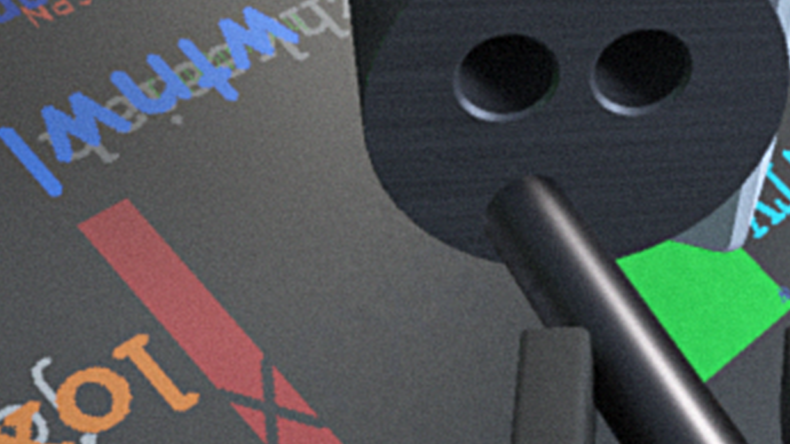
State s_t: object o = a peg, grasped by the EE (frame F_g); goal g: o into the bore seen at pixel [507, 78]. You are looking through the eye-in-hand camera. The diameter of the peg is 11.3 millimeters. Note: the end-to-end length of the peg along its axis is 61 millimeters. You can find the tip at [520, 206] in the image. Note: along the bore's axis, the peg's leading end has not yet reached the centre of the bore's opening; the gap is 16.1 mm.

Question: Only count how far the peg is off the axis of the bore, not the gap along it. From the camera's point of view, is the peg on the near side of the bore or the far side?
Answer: The far side.

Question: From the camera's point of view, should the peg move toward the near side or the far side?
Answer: Toward the near side.

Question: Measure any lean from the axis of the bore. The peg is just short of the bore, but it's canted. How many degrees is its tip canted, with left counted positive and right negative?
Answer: +15°

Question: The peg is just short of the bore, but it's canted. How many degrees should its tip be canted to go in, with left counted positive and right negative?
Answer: -15°

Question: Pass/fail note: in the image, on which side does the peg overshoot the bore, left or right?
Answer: Left
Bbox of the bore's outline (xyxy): [458, 38, 554, 117]
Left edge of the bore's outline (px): [459, 89]
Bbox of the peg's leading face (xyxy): [489, 178, 551, 233]
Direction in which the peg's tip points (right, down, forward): [-0.46, -0.63, 0.63]
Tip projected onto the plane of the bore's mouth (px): [502, 126]
